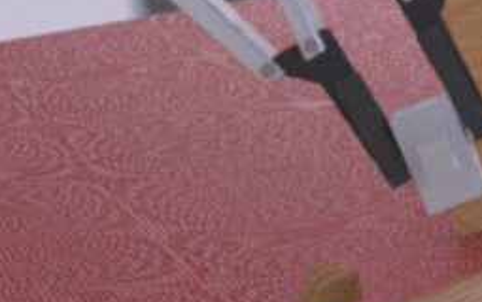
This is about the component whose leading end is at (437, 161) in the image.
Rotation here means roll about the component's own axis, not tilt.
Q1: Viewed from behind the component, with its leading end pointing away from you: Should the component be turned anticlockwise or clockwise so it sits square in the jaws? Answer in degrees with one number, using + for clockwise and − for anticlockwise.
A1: +7.8

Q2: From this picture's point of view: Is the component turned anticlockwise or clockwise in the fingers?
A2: Clockwise

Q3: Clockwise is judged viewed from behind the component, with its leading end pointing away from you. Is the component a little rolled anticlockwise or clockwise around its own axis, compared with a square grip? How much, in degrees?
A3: 7.8° anticlockwise
